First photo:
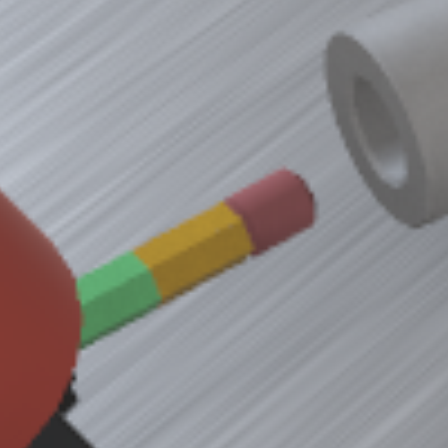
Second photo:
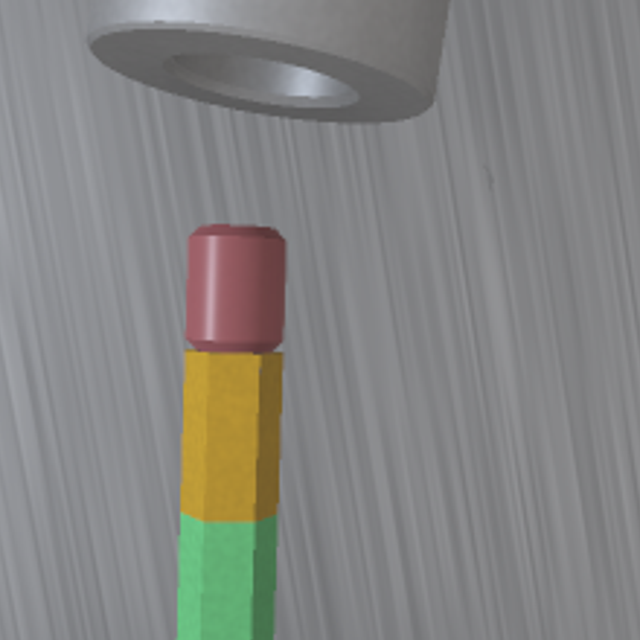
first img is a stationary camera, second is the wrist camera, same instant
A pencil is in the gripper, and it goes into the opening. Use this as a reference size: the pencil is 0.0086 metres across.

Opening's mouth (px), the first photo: [375, 130]
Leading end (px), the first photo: [302, 194]
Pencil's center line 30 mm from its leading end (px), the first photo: [109, 298]
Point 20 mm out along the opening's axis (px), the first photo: [240, 188]
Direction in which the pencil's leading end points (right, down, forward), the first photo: [0.77, -0.45, 0.45]
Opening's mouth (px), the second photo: [261, 82]
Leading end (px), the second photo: [238, 227]
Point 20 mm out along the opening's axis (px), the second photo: [224, 328]
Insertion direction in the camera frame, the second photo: [0.15, -0.99, -0.04]
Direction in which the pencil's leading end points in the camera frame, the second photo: [0.03, -1.00, -0.05]
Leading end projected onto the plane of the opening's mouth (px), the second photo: [257, 96]
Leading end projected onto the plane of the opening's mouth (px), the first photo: [377, 162]
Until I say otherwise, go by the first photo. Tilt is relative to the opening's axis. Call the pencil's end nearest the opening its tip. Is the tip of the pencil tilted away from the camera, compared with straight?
Yes
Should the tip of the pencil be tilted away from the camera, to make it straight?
No
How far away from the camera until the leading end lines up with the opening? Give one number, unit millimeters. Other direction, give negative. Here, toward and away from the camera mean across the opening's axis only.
-4.2
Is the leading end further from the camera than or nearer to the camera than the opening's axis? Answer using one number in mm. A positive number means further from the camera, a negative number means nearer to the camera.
4.2
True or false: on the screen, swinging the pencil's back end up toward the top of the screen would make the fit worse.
False
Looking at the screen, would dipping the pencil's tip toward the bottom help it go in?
Yes
